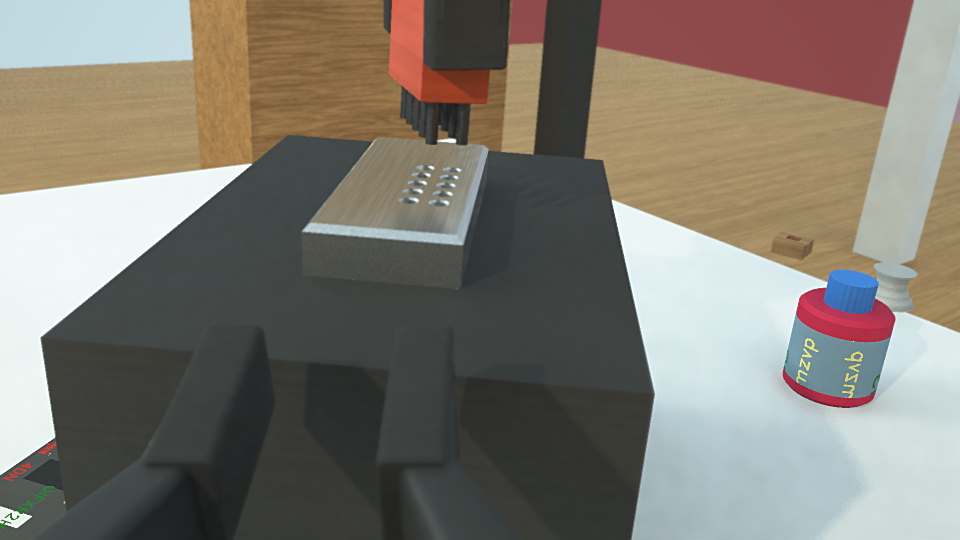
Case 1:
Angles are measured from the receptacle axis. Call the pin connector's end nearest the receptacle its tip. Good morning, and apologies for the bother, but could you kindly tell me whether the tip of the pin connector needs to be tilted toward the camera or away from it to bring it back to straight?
Away
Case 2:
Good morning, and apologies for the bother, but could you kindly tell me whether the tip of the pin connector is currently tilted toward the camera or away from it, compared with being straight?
Toward
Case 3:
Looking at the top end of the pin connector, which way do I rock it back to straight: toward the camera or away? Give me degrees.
Toward the camera, 2°
